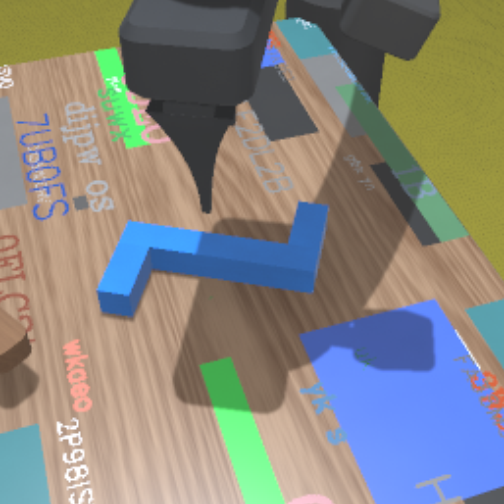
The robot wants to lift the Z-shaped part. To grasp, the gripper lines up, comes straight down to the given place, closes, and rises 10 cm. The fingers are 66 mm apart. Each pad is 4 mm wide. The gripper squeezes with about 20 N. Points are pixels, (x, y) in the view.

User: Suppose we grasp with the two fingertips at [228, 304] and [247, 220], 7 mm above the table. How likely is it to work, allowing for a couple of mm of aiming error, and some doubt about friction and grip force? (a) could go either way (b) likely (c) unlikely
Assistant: b
